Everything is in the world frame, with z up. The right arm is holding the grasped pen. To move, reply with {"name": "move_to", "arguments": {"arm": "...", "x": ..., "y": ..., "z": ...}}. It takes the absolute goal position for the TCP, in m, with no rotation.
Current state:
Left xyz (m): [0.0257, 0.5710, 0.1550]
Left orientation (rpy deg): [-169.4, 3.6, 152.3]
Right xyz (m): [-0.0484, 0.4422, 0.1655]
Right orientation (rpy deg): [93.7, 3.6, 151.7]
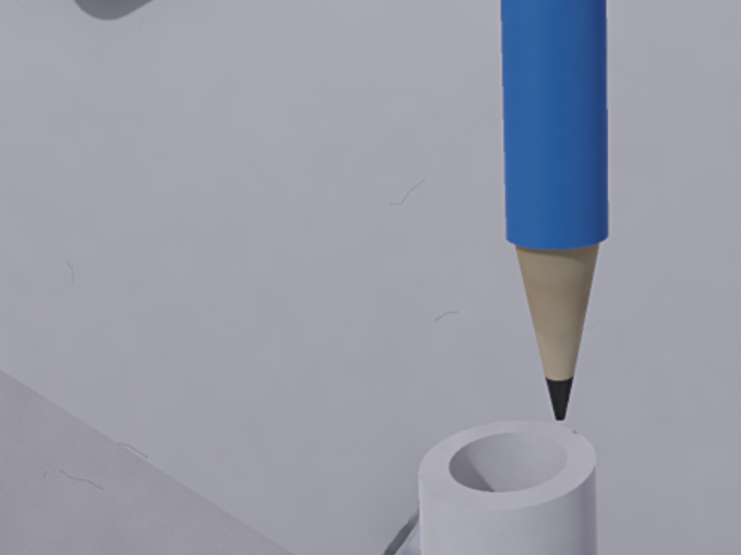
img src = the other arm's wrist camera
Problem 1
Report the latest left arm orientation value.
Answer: [-169.4, 3.6, 152.3]
